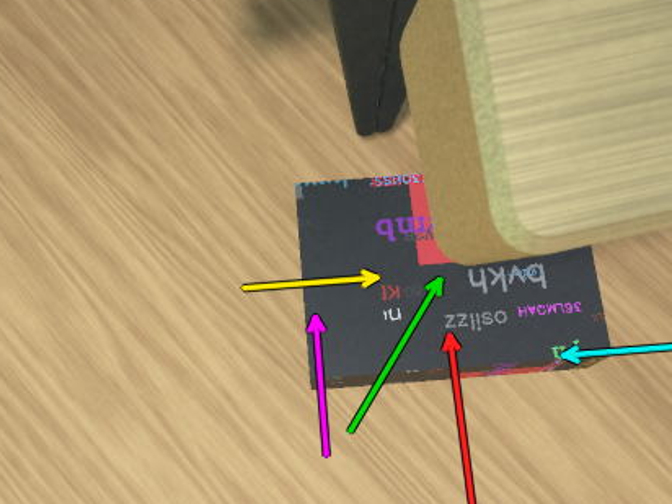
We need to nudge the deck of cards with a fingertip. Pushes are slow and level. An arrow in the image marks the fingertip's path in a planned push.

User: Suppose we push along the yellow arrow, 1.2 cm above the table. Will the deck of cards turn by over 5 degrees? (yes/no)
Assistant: no
